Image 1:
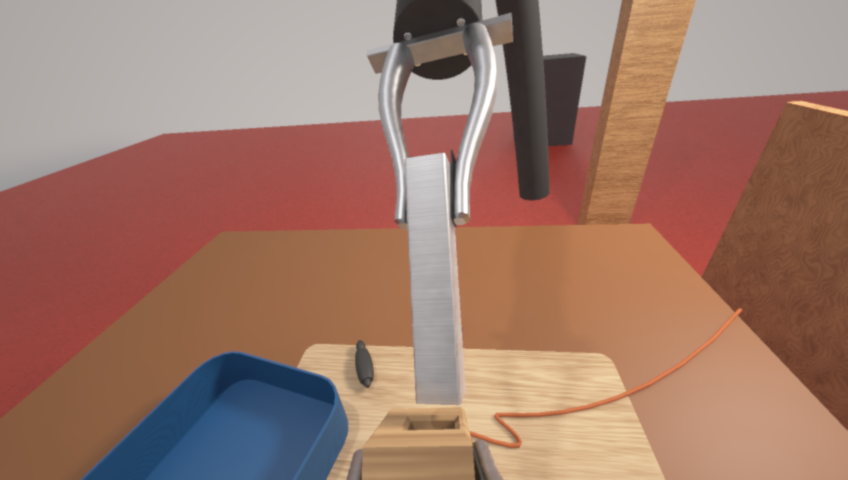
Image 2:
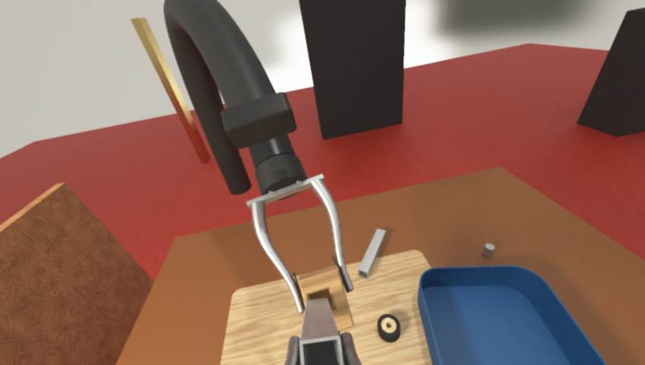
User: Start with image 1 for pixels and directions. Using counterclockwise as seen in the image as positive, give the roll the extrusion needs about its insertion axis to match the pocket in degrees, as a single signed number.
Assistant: 10
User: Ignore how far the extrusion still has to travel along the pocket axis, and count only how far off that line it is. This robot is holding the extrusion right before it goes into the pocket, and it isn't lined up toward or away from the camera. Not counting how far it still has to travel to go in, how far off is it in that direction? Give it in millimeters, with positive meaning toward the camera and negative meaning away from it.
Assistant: -2 mm
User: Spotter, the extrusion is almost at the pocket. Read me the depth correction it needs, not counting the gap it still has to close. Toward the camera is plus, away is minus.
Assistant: +2 mm
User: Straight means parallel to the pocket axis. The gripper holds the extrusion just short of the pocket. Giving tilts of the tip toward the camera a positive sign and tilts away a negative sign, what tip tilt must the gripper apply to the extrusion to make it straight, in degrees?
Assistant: +8°
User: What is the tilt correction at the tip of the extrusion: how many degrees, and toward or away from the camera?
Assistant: 8° toward the camera
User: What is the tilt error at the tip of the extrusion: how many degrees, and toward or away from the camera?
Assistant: 8° away from the camera
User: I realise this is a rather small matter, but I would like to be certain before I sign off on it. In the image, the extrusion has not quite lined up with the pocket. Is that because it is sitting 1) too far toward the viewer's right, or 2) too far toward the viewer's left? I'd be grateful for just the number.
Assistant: 1
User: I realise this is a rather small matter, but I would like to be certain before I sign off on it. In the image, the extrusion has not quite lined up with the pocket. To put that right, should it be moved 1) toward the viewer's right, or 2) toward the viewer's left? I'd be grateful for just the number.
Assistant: 2
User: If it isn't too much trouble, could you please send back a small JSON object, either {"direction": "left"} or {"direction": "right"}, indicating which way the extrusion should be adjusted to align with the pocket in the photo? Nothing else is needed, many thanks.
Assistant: {"direction": "left"}
